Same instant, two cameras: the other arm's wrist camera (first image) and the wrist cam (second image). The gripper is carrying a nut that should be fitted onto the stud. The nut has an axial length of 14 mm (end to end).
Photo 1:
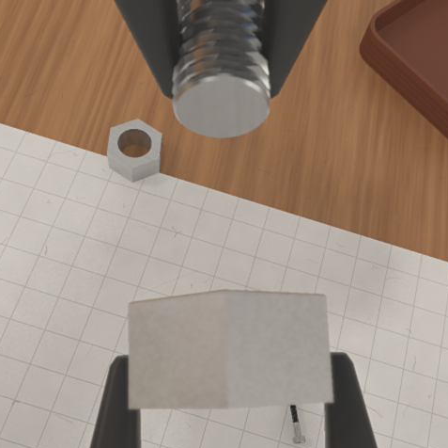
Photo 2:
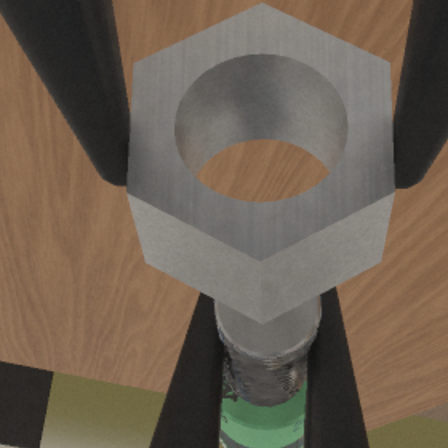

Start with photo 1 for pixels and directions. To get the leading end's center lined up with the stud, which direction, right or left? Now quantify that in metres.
left, 0.001 m

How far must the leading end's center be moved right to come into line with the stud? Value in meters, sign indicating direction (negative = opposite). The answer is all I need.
-0.001

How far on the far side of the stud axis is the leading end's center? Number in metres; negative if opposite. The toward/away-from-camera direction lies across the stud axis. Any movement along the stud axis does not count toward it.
0.002

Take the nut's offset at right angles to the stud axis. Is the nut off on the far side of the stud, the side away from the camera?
Yes

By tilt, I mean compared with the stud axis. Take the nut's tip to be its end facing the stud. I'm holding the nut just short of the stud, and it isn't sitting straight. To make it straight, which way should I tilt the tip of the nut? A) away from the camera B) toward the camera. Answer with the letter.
A
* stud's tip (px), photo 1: x=221, y=111
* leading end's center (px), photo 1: x=228, y=305
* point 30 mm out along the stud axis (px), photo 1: x=222, y=290
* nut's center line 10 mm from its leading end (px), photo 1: x=230, y=376
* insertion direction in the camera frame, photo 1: [0.00, -0.94, 0.34]
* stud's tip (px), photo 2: x=267, y=304
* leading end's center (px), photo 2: x=263, y=204
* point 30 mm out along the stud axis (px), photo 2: x=270, y=225
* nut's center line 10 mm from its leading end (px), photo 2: x=261, y=148
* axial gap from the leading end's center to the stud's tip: 0.032 m
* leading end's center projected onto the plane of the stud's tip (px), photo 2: x=262, y=292
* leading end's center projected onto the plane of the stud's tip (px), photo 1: x=226, y=118
